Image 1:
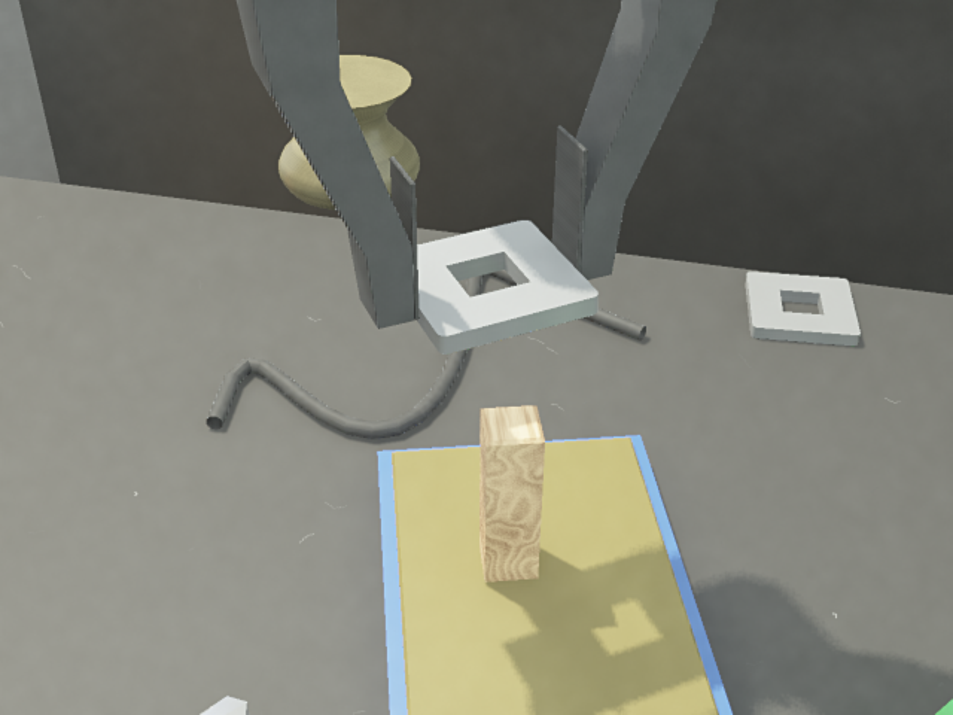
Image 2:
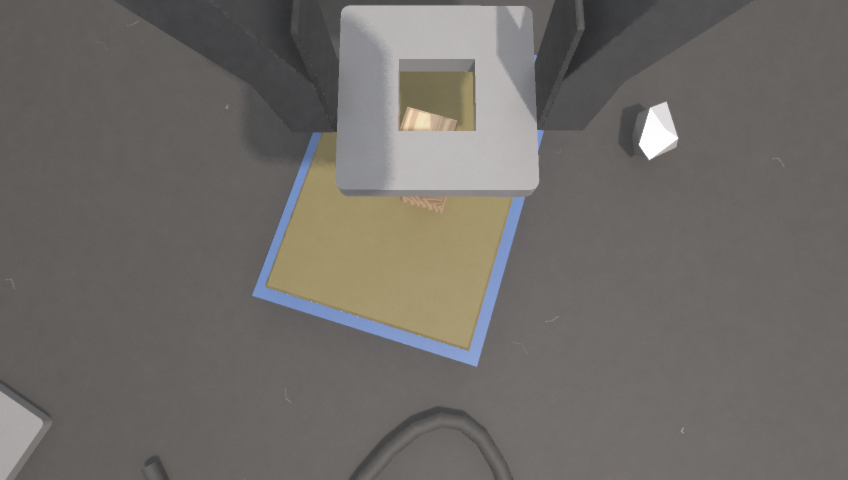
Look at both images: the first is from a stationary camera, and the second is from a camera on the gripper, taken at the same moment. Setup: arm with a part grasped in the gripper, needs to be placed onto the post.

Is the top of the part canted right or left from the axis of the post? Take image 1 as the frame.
left
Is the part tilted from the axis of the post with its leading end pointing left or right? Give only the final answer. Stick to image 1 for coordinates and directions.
right
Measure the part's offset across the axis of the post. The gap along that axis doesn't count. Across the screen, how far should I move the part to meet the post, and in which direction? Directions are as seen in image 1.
7 mm to the right
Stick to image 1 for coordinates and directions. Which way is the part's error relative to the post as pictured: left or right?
Left
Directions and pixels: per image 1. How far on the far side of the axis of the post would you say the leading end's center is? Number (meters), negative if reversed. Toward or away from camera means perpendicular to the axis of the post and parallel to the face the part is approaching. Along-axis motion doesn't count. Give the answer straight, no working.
0.006
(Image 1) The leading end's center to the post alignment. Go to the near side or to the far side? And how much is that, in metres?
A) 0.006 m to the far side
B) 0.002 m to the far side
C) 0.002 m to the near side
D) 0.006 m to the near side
D
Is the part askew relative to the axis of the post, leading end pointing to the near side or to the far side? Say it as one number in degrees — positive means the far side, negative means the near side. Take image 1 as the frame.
0
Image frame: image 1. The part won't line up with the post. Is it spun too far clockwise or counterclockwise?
It's spun 17° too far counterclockwise.
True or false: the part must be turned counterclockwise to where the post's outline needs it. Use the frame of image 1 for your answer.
False
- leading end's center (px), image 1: (488, 292)
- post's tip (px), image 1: (512, 422)
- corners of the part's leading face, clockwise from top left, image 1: (382, 271), (528, 236), (600, 313), (441, 357)
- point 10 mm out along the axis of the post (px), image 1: (513, 393)
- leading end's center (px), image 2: (436, 105)
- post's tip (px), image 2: (424, 135)
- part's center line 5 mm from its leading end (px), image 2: (436, 95)
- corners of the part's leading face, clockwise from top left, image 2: (344, 19), (527, 20), (534, 197), (339, 196)
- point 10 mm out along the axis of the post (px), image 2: (423, 121)
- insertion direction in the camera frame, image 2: [0.03, 0.21, 0.98]
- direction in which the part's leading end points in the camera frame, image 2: [0.00, 0.19, 0.98]
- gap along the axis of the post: 0.037 m
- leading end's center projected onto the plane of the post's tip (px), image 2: (437, 163)
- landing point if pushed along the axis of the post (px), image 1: (486, 407)
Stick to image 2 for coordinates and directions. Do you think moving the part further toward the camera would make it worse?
Yes
